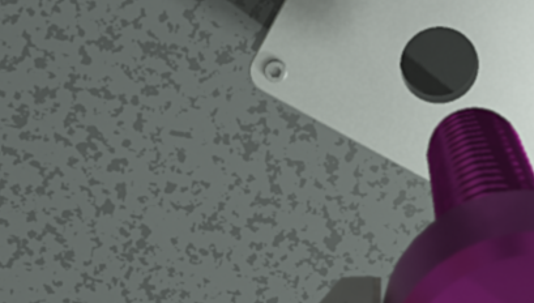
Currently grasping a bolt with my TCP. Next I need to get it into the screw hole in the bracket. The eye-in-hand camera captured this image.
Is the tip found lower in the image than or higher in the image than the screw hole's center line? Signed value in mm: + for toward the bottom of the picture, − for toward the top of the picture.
+4.7
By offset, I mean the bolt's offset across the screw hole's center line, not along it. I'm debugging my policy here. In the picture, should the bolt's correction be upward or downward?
Upward
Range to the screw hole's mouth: 19.4 cm
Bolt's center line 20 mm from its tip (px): [486, 198]
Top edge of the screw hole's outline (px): [439, 26]
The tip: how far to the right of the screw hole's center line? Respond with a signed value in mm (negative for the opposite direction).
+3.2
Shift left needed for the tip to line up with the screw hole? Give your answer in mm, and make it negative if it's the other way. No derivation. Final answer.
+3.2
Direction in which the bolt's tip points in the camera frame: [0.00, -0.22, 0.98]
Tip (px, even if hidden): [473, 150]
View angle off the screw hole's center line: 13 deg
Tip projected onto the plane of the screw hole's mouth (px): [454, 87]
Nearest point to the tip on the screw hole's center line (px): [454, 122]
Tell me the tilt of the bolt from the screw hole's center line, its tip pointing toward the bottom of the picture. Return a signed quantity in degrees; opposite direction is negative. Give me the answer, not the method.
-2
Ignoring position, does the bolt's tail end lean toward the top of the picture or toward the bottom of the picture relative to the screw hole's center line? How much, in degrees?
2 deg down
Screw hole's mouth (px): [439, 65]
